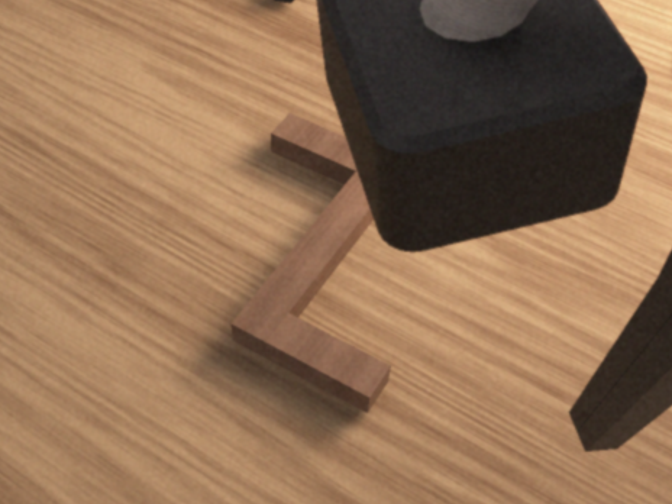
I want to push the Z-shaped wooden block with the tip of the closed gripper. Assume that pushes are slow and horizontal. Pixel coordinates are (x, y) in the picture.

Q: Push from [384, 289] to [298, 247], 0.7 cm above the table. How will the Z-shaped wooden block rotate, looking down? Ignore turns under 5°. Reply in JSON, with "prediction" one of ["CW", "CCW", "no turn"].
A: {"prediction": "CW"}
